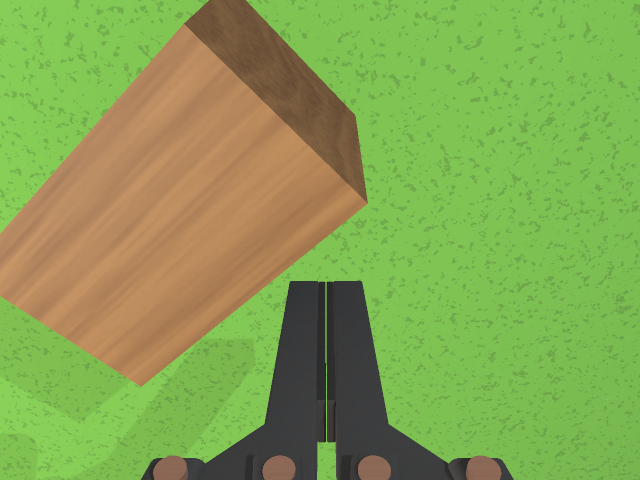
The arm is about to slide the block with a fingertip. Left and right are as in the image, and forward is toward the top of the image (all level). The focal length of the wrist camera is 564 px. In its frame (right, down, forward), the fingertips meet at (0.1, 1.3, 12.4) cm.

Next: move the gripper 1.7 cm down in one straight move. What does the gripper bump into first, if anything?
Nothing

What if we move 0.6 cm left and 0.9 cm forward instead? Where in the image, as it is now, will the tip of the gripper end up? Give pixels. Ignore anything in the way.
(297, 266)
